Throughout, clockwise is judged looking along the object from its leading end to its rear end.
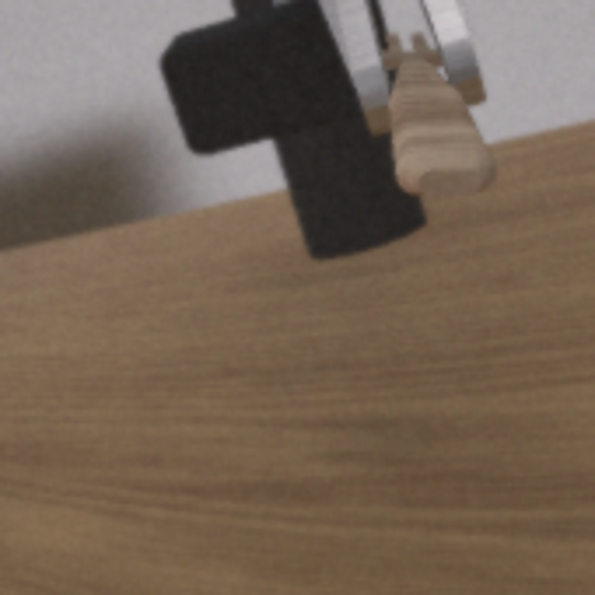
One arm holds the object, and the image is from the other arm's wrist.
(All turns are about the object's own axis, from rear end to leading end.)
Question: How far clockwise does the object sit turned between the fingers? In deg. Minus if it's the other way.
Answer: 15
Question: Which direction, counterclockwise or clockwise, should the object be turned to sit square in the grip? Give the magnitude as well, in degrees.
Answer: 15° counterclockwise
